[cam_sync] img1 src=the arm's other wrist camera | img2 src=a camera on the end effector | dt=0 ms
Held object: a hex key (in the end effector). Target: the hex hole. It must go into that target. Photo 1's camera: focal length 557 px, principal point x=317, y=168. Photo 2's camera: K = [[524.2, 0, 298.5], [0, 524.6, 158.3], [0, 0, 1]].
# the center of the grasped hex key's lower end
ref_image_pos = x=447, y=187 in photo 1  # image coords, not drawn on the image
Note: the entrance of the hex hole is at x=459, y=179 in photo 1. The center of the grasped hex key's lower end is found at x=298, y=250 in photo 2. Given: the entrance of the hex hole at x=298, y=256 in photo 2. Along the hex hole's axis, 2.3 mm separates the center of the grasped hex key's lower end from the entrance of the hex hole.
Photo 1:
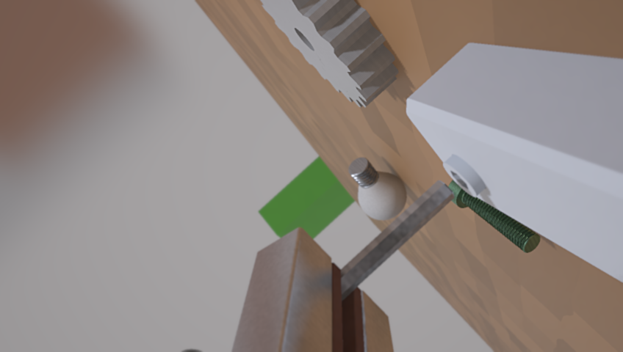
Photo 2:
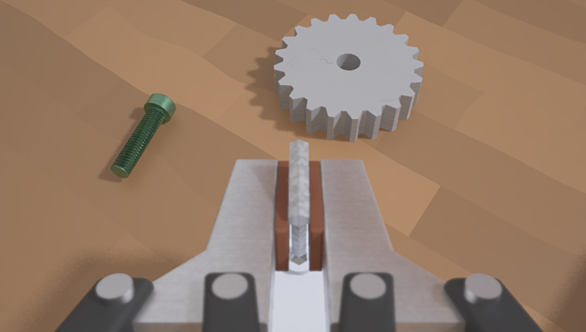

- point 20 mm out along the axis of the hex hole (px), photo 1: x=368, y=262
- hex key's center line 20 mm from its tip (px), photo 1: x=357, y=270
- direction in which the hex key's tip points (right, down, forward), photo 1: [0.74, -0.67, 0.02]
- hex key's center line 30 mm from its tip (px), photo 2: x=298, y=179
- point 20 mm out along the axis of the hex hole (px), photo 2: x=298, y=214
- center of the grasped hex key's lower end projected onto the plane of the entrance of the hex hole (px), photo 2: x=298, y=254
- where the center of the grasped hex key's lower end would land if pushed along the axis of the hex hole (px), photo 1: x=457, y=178

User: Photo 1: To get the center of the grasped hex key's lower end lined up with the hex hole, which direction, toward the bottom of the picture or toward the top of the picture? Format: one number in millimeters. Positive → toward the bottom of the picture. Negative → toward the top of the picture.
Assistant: +0.4

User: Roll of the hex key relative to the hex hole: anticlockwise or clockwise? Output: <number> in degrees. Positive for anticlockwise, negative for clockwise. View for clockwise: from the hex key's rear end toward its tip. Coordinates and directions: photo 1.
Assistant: -2

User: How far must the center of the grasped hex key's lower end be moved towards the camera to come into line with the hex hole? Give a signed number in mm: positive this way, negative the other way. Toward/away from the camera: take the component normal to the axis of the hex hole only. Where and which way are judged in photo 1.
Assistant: +0.5
